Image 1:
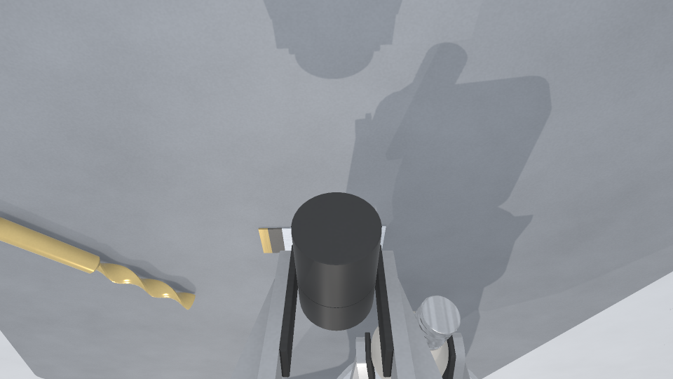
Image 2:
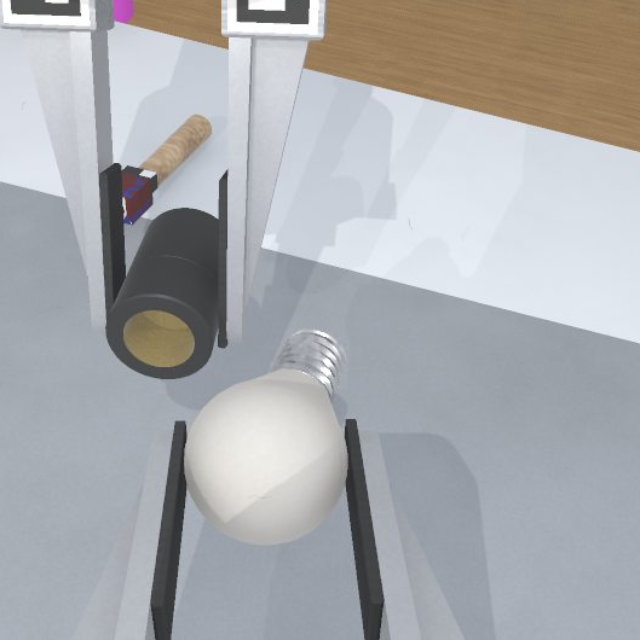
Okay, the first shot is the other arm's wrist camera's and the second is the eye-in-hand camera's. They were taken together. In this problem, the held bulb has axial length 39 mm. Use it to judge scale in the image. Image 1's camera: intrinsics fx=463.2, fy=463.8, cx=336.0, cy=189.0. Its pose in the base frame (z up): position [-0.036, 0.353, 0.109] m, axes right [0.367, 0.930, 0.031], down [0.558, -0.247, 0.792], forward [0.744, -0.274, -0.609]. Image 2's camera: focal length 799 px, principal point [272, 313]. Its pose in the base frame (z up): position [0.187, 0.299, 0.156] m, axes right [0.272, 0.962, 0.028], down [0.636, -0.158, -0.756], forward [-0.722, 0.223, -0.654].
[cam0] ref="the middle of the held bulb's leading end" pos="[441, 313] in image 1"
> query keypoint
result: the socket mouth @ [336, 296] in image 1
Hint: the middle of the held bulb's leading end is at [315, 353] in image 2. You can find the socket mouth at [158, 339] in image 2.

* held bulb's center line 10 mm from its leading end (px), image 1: [428, 328]
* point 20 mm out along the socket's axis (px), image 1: [336, 328]
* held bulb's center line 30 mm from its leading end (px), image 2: [258, 475]
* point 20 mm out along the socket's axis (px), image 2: [133, 413]
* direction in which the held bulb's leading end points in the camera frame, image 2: [0.33, -0.57, 0.76]
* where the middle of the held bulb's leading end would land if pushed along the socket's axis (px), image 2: [317, 338]
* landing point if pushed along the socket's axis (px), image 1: [444, 305]

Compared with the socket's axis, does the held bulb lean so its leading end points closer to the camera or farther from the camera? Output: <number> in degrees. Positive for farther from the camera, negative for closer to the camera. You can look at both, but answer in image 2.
-2.9

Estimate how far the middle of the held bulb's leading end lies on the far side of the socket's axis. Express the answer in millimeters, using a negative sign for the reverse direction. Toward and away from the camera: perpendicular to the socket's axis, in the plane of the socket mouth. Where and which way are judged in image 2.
-8.4

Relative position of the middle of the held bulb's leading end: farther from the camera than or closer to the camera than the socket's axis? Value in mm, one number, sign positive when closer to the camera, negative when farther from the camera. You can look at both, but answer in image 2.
8.4

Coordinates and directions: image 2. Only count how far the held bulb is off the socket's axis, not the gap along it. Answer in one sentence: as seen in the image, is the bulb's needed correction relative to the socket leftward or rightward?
Its needed correction is leftward.

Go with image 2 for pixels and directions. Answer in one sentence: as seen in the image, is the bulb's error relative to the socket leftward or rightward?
Its error is rightward.

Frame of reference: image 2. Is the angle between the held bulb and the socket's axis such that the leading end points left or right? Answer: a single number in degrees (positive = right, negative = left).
13.0

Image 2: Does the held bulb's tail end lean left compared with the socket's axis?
yes
